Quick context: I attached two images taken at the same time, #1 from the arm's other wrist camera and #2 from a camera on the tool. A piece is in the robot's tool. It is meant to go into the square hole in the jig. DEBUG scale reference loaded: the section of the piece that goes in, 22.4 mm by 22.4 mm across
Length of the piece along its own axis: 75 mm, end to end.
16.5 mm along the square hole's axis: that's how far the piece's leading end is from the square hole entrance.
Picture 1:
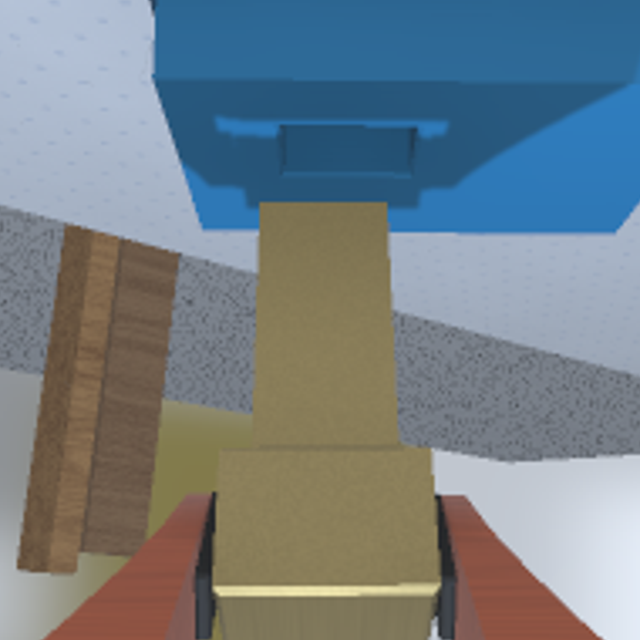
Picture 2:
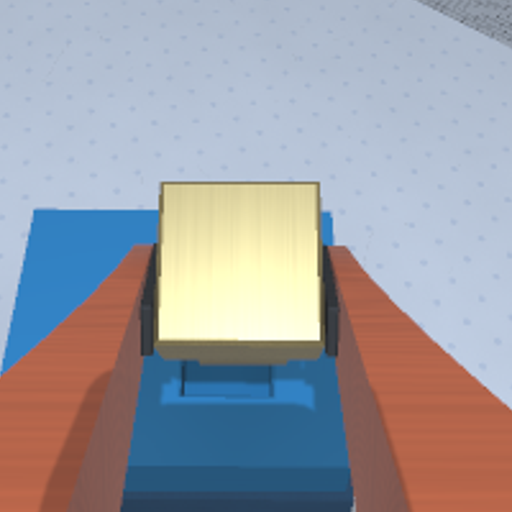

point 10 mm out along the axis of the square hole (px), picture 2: [227, 334]
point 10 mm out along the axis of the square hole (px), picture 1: [347, 203]
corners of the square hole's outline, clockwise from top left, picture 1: [279, 126], [418, 127], [409, 176], [284, 175]
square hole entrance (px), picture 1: [347, 152]
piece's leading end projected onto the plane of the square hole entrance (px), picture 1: [324, 153]
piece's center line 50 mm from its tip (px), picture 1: [325, 482]
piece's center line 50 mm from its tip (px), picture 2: [241, 284]
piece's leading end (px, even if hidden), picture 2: [243, 321]

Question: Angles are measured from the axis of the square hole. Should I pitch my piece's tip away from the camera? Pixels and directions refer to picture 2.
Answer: No.
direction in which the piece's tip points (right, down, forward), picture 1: [-0.01, -0.82, 0.58]
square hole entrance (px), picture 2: [227, 352]
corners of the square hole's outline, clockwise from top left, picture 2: [185, 312], [270, 313], [272, 394], [180, 394]
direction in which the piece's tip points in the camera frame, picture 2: [0.01, 0.38, 0.92]

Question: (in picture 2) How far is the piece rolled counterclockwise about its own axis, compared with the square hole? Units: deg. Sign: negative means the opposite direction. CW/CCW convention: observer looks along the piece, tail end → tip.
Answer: 0
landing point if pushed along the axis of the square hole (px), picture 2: [243, 351]
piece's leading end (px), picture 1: [323, 236]
